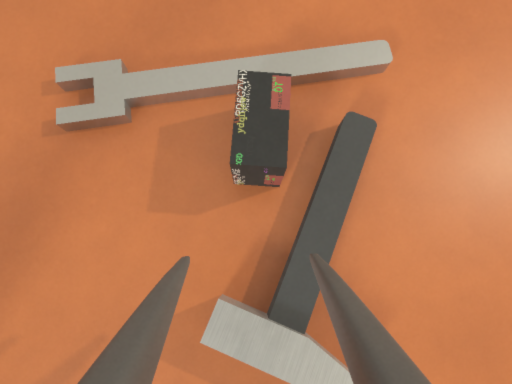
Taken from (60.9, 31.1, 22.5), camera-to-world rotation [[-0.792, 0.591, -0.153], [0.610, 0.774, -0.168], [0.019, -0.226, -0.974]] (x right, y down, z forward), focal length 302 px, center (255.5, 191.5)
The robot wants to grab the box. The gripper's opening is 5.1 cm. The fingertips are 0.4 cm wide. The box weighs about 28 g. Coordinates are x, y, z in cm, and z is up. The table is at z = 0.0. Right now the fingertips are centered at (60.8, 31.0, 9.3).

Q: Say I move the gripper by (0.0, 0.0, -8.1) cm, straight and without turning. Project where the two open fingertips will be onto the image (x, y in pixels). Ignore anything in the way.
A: (213, 260) and (287, 258)

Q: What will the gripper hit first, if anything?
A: The hammer
